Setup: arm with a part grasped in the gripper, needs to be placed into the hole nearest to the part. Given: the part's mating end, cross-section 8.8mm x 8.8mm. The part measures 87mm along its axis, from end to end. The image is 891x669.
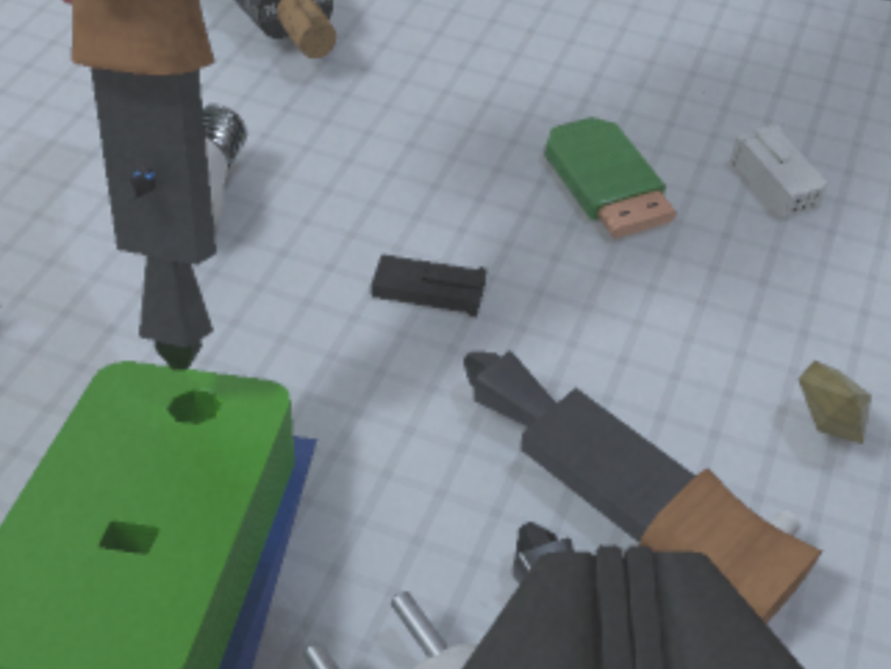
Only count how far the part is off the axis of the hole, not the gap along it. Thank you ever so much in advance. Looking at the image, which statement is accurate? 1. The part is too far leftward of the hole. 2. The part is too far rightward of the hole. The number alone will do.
1

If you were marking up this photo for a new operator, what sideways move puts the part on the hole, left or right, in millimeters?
Right, 1.6 mm

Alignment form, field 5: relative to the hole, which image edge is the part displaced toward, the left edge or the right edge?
Left edge

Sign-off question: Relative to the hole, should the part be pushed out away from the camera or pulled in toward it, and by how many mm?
In toward the camera, 2.4 mm

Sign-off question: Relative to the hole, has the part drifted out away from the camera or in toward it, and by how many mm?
Out away from the camera, 2.4 mm

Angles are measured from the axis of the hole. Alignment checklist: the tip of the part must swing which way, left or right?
right

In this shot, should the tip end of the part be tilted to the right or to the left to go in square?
It should be tilted to the right.

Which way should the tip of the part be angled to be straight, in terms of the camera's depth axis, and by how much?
Away from the camera, 12°
